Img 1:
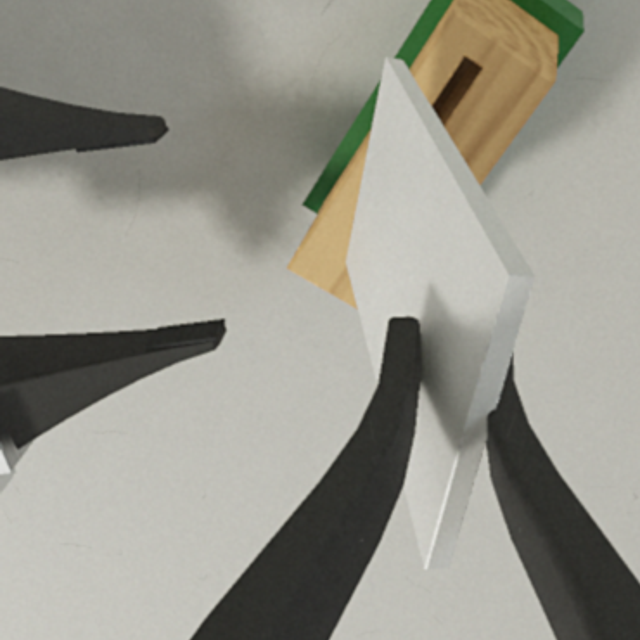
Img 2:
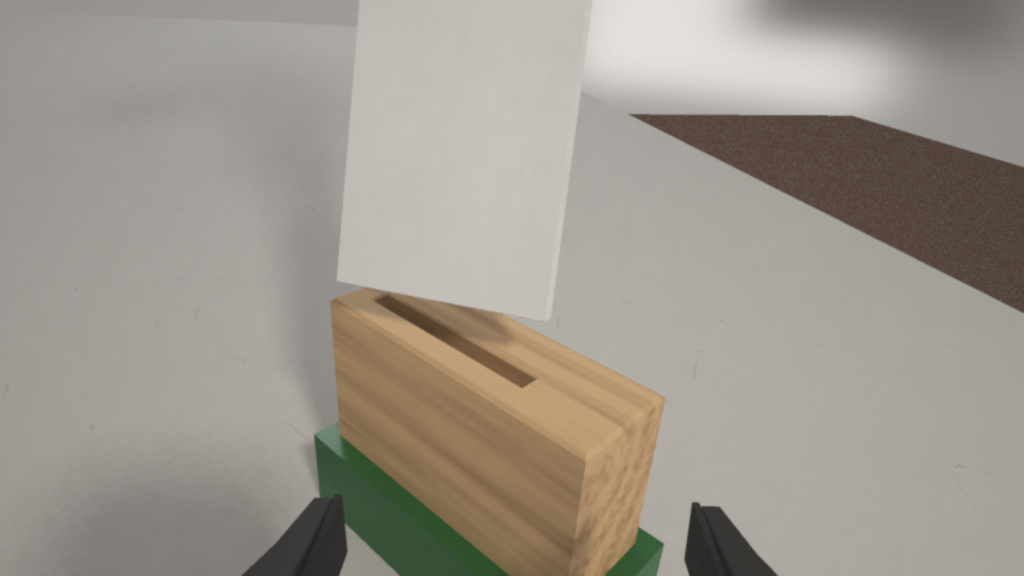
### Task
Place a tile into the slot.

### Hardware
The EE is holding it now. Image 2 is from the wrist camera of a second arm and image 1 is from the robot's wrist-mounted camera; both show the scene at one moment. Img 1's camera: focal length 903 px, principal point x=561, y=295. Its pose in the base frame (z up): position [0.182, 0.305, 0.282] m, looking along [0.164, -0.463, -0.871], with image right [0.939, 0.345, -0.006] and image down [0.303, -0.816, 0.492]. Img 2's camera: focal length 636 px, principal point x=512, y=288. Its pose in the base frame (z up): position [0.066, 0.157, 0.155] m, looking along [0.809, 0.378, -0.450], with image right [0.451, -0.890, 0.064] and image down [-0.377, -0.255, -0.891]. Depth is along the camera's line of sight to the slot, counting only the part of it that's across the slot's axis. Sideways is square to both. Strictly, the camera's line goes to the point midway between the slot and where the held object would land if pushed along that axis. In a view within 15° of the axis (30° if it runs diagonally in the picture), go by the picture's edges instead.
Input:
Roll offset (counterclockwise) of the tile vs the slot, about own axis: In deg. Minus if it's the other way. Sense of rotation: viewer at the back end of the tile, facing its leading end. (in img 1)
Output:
19
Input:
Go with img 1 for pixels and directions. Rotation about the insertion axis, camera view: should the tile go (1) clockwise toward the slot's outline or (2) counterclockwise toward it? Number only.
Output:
1
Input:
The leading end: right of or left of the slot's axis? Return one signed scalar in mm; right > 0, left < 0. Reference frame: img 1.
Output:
-7.1
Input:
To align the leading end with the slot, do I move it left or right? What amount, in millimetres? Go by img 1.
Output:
Right, 7.1 mm
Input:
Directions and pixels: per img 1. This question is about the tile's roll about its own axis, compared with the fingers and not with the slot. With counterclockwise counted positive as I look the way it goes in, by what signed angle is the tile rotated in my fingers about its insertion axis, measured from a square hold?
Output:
-16°
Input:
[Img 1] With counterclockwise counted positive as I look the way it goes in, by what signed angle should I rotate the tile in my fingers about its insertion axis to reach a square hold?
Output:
16°
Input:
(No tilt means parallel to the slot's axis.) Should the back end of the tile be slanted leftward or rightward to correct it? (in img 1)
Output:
It should be slanted leftward.
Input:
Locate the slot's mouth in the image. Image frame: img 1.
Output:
x=415, y=148
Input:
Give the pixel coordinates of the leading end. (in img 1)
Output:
x=372, y=165
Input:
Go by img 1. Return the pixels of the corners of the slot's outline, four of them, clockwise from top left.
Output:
x=464, y=56, x=482, y=68, x=371, y=231, x=354, y=221
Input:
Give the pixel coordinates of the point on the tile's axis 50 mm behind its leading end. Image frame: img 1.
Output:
x=412, y=269
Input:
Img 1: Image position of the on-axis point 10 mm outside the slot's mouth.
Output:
x=409, y=163
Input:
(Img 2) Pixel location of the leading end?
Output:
x=438, y=299
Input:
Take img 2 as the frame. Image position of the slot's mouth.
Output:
x=447, y=334
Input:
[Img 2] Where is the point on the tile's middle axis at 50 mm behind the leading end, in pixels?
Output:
x=464, y=55
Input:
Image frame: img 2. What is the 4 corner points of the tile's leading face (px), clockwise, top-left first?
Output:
x=336, y=281, x=346, y=280, x=550, y=319, x=544, y=322
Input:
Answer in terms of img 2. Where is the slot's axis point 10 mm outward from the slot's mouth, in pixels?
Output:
x=448, y=296
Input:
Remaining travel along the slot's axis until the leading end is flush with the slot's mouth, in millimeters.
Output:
13.0 mm
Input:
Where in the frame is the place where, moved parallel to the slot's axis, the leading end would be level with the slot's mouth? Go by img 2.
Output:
x=437, y=351
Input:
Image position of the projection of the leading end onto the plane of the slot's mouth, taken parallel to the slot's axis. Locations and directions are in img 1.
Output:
x=383, y=145
